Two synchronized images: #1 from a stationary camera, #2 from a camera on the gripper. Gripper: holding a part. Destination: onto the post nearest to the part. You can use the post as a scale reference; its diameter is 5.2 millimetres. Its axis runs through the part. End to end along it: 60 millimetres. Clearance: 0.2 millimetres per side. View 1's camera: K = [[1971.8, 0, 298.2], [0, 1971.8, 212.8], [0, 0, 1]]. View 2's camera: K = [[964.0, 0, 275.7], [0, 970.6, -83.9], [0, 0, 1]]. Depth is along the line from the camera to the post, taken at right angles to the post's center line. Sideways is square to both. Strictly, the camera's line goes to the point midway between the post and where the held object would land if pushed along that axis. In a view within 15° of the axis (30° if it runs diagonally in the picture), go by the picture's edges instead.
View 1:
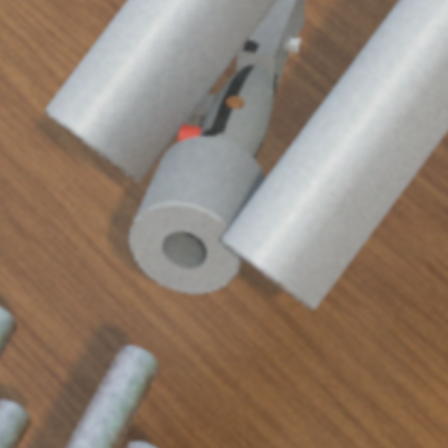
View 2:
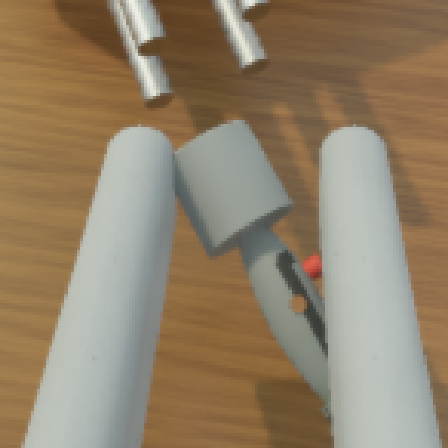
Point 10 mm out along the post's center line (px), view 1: [172, 299]
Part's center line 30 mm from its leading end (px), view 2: [309, 337]
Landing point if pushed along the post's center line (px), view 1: [123, 361]
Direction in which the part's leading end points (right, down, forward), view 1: [-0.20, 0.59, -0.78]
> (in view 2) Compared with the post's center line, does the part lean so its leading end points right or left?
Left
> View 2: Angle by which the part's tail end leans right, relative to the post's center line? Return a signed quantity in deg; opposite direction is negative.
7
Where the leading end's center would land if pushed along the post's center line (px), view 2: [164, 45]
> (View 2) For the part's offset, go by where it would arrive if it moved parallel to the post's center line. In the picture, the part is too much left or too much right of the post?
Too much right
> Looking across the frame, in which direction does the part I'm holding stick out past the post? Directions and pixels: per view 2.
To the right.
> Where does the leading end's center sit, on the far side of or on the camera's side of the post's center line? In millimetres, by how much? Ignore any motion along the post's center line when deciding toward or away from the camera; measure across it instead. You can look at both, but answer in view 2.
Far side, 1.1 mm
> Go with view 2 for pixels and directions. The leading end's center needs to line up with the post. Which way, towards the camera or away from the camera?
Towards
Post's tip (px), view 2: [152, 47]
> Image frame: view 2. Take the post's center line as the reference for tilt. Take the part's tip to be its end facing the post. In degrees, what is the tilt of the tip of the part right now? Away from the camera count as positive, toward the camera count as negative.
-10°
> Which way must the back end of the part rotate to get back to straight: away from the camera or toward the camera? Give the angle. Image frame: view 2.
Toward the camera, 10°
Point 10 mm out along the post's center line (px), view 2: [173, 100]
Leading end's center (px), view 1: [184, 250]
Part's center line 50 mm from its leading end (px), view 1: [273, 32]
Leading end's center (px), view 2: [205, 146]
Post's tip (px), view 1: [138, 361]
